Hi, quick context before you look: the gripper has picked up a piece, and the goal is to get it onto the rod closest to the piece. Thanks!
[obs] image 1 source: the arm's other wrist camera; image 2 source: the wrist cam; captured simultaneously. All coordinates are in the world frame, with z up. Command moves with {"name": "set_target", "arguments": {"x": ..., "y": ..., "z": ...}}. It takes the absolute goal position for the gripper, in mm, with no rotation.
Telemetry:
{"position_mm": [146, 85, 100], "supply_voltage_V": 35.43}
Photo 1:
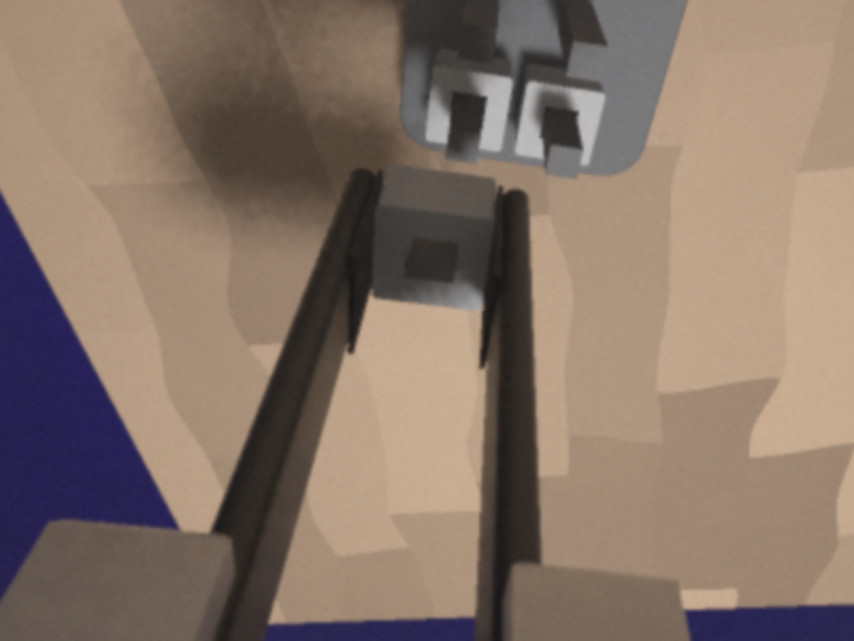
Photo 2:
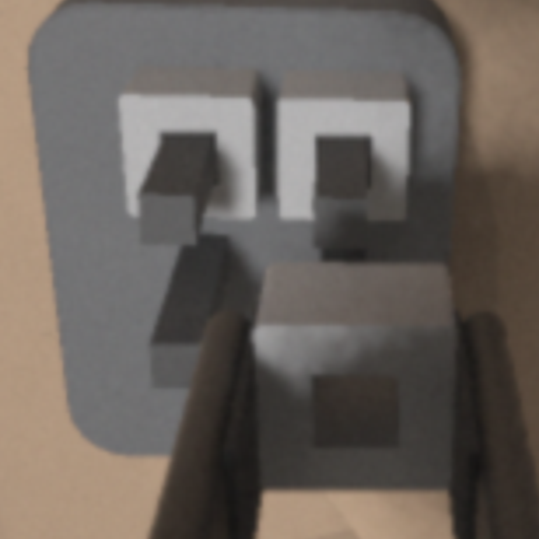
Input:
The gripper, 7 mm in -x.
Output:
{"name": "set_target", "arguments": {"x": 139, "y": 85, "z": 100}}
